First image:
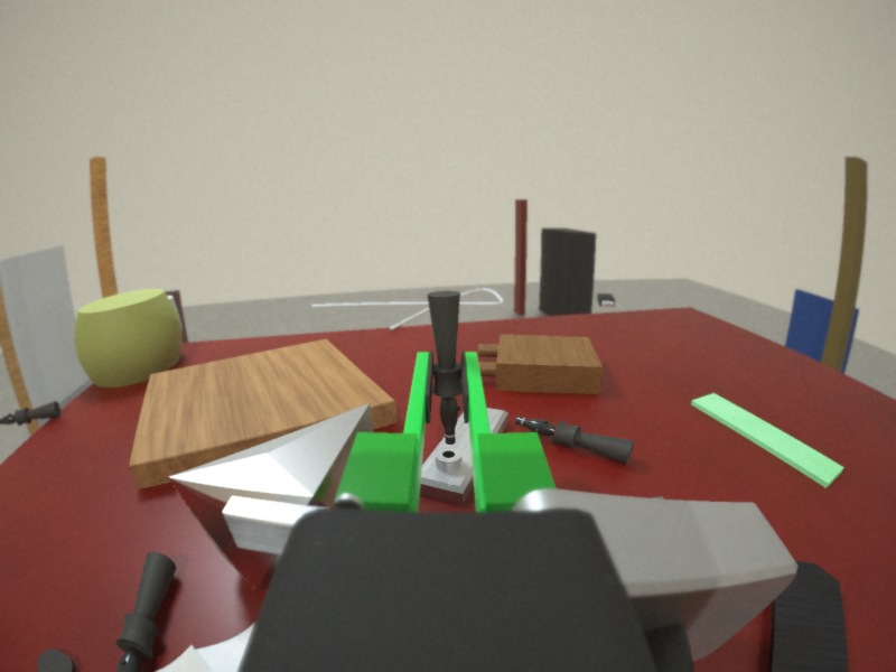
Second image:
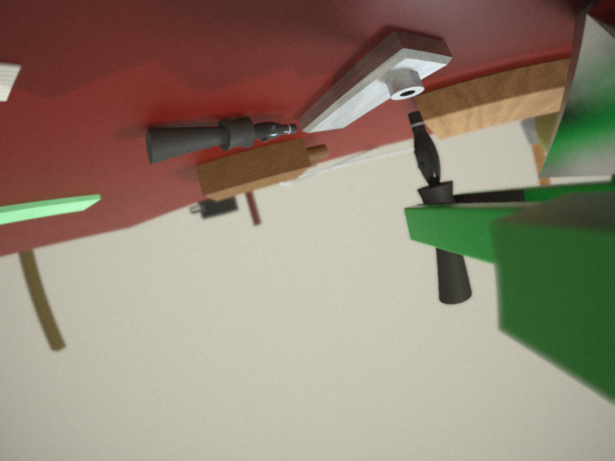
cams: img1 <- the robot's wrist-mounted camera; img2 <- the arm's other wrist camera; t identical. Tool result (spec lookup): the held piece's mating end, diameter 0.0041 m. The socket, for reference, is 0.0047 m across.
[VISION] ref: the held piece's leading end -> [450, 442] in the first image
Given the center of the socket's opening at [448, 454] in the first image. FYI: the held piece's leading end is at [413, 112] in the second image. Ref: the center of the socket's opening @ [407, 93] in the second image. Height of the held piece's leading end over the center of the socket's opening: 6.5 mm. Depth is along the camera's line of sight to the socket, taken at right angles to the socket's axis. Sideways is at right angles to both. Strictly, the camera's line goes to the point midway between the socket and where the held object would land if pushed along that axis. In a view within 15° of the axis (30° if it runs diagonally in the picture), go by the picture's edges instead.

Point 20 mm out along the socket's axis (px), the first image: [447, 411]
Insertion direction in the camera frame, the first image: [0.02, 0.95, 0.30]
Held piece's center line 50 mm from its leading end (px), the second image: [452, 271]
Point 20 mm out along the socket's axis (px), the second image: [427, 156]
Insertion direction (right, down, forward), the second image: [-0.27, -0.96, -0.08]
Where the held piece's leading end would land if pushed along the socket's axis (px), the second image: [406, 92]
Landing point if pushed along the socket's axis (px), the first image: [450, 455]
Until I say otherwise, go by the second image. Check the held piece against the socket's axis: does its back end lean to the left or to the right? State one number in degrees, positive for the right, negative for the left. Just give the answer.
0
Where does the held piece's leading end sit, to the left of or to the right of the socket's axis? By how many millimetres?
Left, 0.2 mm
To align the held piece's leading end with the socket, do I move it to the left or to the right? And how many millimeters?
Right, 0.2 mm
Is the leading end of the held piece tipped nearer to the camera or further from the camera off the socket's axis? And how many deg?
Nearer, 3°
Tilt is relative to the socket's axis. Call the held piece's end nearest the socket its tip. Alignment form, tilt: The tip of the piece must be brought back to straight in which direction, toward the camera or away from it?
The tip must be brought back 3° away from the camera.
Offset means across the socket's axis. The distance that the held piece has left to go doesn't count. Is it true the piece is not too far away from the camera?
Yes
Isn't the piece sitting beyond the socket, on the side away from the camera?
No
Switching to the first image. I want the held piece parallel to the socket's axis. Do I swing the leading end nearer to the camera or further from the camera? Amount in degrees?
Further, 2°
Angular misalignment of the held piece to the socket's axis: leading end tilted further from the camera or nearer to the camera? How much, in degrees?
Nearer, 2°
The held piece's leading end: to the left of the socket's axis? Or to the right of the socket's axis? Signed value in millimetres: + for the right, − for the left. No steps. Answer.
0.7
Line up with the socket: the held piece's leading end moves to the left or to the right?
Left
